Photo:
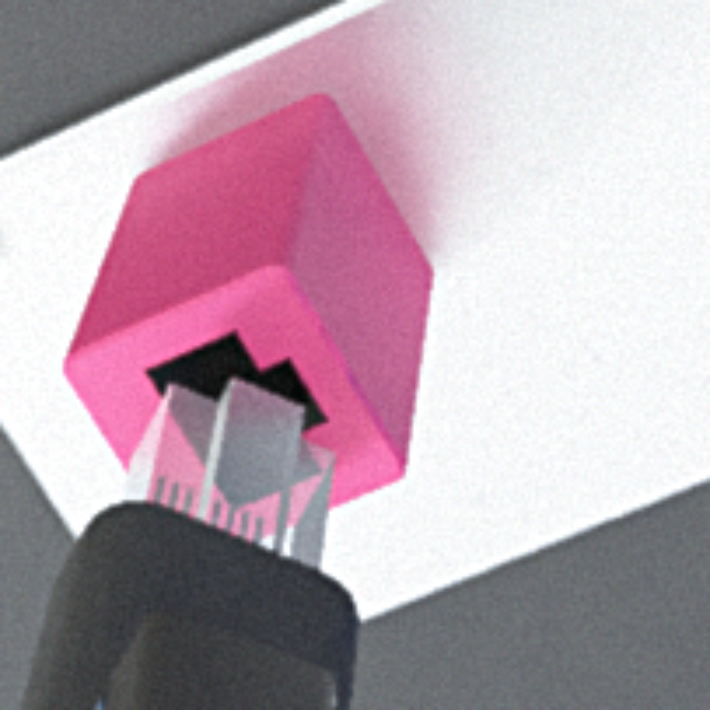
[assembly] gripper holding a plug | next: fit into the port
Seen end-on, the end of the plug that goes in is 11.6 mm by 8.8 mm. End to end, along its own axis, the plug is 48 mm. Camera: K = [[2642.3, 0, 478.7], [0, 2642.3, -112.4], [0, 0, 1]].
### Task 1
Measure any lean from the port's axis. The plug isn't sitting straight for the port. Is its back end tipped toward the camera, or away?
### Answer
Away

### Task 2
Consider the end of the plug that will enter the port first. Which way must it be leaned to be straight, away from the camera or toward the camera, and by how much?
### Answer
Away from the camera, 2°

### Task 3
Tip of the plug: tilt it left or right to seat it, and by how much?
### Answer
Right by 2°

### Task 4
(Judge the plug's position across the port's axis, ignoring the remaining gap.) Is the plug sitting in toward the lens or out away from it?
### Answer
out

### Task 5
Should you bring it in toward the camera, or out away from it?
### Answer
In toward the camera

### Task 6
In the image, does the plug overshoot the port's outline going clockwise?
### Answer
No.
